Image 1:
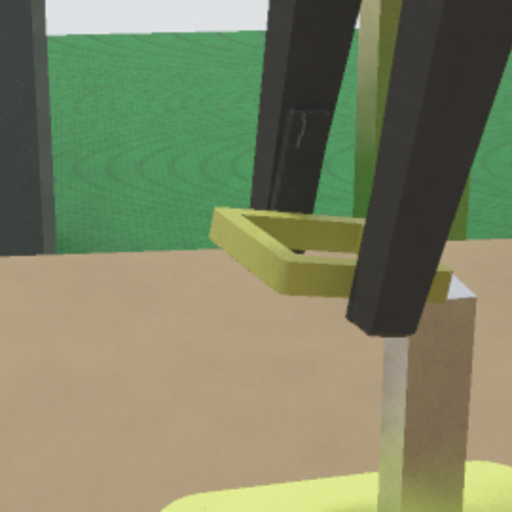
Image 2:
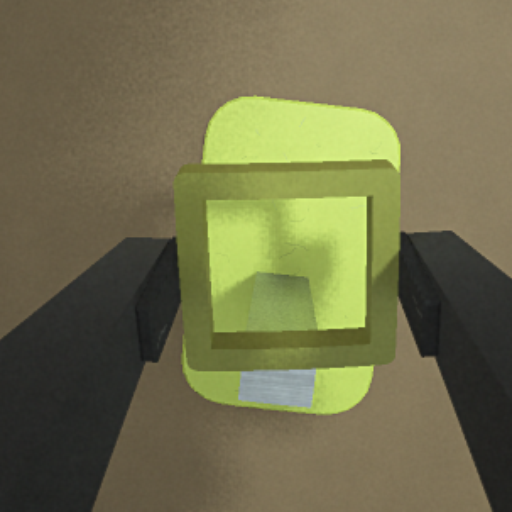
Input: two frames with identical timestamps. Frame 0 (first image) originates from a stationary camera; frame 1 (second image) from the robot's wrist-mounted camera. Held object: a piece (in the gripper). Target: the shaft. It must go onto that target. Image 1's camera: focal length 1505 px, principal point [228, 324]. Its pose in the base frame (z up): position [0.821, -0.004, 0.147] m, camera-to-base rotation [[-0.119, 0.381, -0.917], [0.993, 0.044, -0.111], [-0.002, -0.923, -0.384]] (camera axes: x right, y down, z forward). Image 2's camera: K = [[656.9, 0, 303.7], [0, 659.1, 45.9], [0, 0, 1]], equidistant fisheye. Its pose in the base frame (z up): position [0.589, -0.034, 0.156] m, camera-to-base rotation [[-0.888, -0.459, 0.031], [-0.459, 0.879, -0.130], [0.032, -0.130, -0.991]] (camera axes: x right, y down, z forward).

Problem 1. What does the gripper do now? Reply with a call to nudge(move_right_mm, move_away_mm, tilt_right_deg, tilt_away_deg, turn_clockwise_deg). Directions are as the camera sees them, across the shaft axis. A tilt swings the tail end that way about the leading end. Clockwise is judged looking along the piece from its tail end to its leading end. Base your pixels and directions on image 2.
nudge(-1.6, 19.9, -1, -11, 8)
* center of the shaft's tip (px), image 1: [431, 287]
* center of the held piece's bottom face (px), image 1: [324, 270]
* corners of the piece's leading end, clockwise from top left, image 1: [206, 237], [364, 248], [449, 304], [278, 295]
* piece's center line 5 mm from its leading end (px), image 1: [330, 242]
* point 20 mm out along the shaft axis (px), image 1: [436, 178]
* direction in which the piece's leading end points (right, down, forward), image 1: [-0.17, 0.94, 0.29]
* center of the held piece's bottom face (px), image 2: [288, 262]
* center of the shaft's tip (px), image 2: [278, 371]
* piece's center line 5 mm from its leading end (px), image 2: [289, 275]
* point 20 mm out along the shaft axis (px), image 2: [277, 421]
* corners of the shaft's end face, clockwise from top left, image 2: [245, 333], [319, 341], [311, 407], [238, 400]
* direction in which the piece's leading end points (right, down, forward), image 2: [-0.06, -0.07, 1.00]
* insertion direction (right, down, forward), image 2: [-0.03, 0.13, 0.99]
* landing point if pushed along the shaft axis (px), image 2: [288, 256]
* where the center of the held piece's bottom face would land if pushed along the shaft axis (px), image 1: [323, 298]

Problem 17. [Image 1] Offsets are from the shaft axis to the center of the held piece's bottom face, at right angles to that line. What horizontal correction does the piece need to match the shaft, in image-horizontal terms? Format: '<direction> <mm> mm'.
right 19 mm

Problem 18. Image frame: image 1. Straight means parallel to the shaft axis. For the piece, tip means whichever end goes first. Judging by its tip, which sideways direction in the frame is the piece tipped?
Left

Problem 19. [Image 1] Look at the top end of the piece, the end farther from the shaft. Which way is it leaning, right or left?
Right
